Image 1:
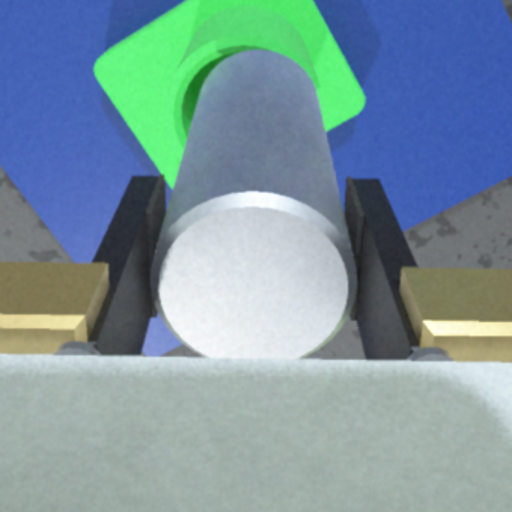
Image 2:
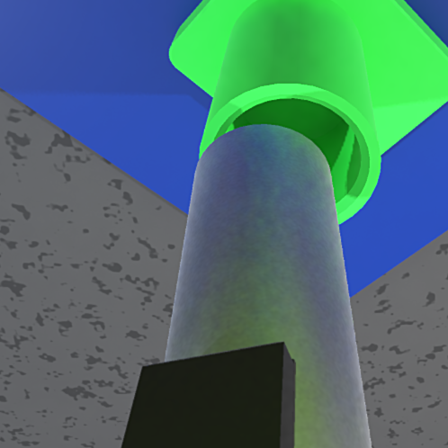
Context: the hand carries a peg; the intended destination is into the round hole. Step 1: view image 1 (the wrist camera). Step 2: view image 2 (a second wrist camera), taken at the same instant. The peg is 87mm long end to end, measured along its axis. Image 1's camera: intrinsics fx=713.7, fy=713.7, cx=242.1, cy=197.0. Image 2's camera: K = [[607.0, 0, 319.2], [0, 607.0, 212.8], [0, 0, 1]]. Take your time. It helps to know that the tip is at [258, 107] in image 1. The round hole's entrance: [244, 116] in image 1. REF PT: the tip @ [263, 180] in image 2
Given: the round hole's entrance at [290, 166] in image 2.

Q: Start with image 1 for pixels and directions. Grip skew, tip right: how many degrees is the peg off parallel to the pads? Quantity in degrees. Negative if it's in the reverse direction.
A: 0
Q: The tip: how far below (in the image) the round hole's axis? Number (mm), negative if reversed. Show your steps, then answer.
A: Tip at [258, 107], round hole at [244, 116]
Gap along the axis ≈ 9.2 mm
Pushed straight in, it lands at [258, 98]
Its miss has a component of 18.1 px up in the image
Scale that way ≈ 3.58 px/mm
Offset = 18.1 / 3.58 = 5.1 mm
Answer: -5.1
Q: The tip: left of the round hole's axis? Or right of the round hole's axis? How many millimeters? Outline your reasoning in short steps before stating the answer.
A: Tip at [258, 107], round hole at [244, 116]
Gap along the axis ≈ 9.2 mm
Pushed straight in, it lands at [258, 98]
Its miss has a component of 13.9 px right
Scale that way ≈ 3.68 px/mm
Offset = 13.9 / 3.68 = 3.8 mm
Answer: right, 3.8 mm
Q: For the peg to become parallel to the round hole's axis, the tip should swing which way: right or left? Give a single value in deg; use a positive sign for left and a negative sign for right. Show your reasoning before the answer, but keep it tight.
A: Tip at [258, 107]
50 mm back along its center line: [256, 187]
If it were straight, that would be at [259, 174]
The difference has a component of 3.1 px left
At about 5.14 px/mm, that's 3.1 / 5.14 = 0.6 mm
Its tail end leans asin(0.6 / 50) = 1° that way, so its tip points right
Answer: 1
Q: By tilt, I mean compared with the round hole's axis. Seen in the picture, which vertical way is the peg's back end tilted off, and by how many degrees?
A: Down, 3°
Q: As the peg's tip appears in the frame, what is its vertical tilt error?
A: Tip tilted up
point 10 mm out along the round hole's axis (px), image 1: [243, 127]
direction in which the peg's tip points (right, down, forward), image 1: [0.03, -0.43, 0.90]
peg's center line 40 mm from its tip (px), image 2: [263, 308]
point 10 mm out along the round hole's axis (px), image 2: [289, 190]
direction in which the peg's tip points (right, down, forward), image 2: [-0.07, -0.62, 0.78]
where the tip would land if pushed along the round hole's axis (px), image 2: [266, 158]
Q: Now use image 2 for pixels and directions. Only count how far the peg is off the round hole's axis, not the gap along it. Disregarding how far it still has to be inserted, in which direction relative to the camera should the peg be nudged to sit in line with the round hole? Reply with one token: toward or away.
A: away
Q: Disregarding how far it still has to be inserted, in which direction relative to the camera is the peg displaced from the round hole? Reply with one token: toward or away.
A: toward
